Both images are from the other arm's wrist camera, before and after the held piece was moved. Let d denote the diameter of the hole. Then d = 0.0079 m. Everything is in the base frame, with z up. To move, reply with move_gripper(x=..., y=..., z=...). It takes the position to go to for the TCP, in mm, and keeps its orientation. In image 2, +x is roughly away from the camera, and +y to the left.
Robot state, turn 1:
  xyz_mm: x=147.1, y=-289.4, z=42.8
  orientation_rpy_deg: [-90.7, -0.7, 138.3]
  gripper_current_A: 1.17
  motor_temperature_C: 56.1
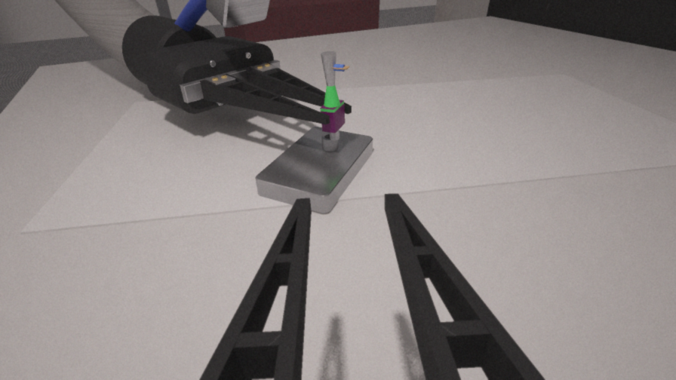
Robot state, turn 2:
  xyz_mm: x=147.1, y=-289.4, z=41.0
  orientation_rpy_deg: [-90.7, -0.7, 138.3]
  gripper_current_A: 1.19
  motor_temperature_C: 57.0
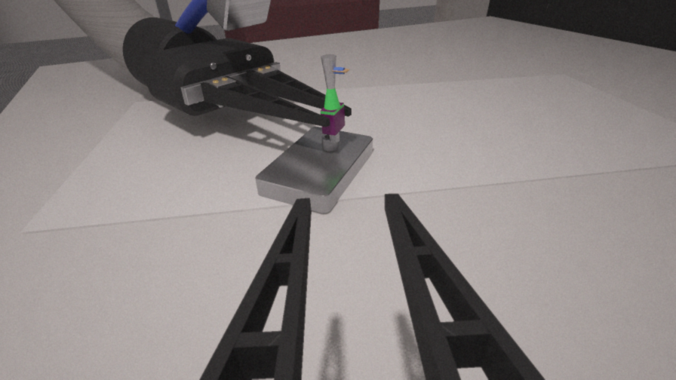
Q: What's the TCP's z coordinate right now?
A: 41.0
